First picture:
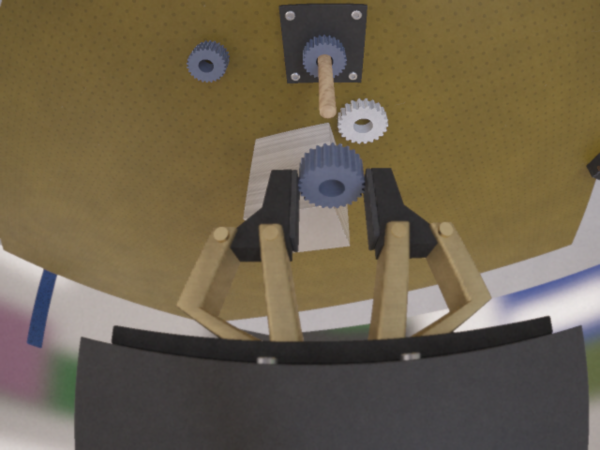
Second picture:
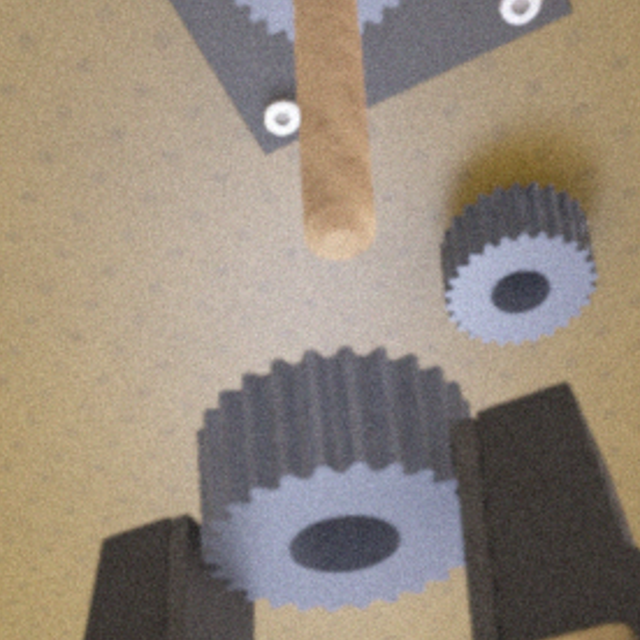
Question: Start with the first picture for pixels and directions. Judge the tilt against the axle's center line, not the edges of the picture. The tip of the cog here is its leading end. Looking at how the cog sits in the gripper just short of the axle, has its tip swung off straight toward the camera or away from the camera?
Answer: Its tip has swung 4° away from the camera.
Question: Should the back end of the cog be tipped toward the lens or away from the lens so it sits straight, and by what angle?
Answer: Away from the lens, 4°
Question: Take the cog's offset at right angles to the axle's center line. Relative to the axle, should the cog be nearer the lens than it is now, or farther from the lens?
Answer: Nearer
